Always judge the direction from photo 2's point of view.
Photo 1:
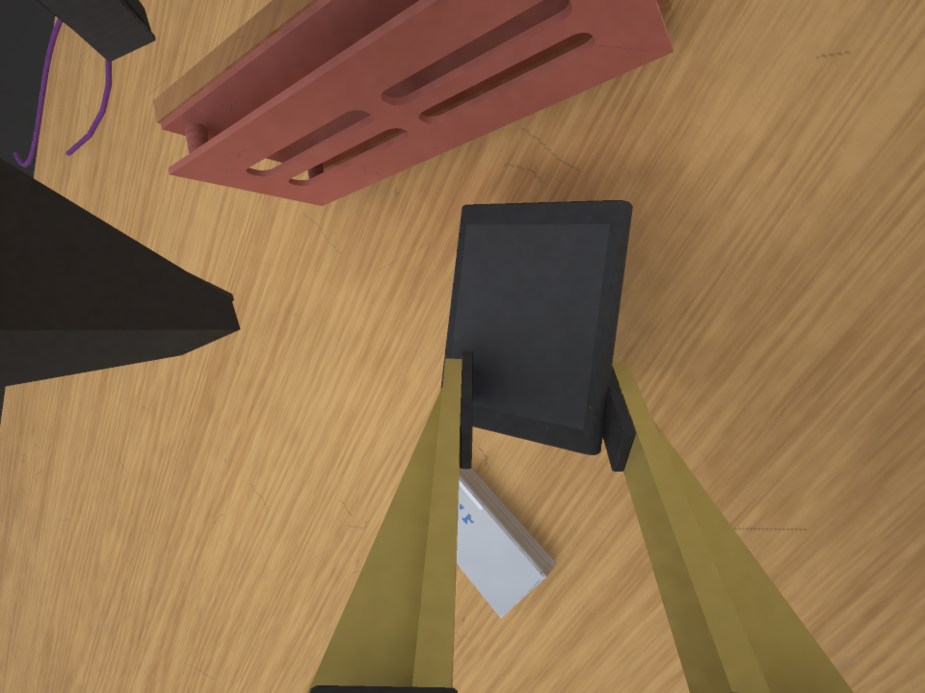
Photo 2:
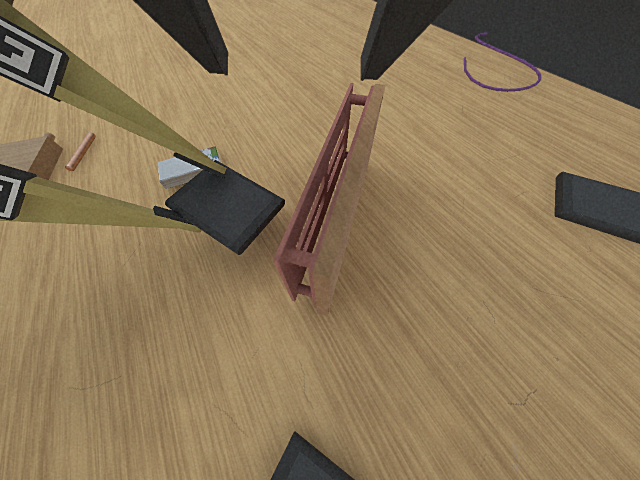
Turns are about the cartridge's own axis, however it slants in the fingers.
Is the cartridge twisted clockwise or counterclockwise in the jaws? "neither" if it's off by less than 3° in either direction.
clockwise
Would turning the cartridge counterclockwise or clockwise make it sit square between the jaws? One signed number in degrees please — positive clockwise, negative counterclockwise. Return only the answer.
-30.9
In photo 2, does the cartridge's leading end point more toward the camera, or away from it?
toward
